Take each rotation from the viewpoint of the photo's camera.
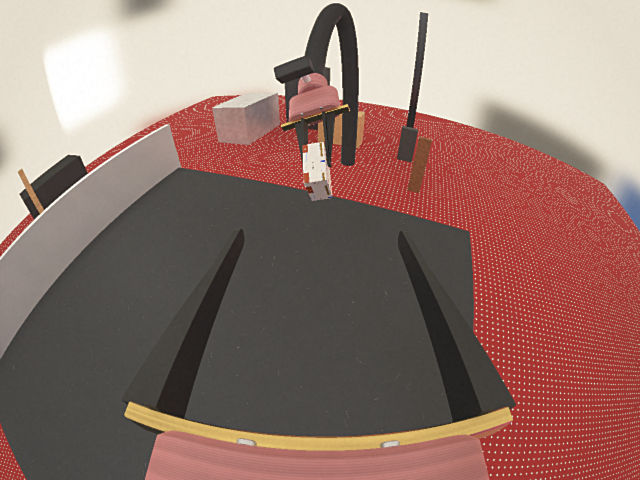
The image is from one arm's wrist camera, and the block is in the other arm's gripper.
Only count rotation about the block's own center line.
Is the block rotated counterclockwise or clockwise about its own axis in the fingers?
Clockwise
